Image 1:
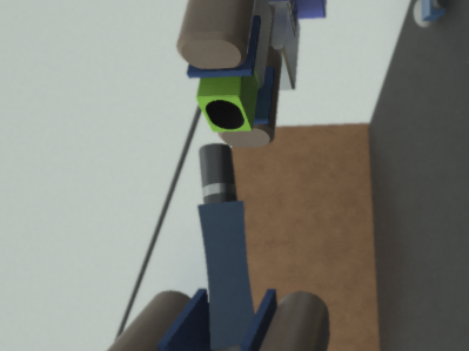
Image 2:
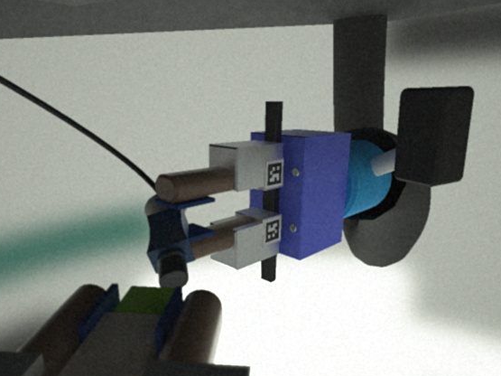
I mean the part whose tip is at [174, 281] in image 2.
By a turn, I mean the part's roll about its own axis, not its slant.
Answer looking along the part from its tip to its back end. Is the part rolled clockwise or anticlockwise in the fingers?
Anticlockwise

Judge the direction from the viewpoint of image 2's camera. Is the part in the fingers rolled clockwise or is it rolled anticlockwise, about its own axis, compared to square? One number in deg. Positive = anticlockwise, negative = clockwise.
18

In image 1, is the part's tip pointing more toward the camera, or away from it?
Away

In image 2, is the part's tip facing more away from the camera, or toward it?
Toward
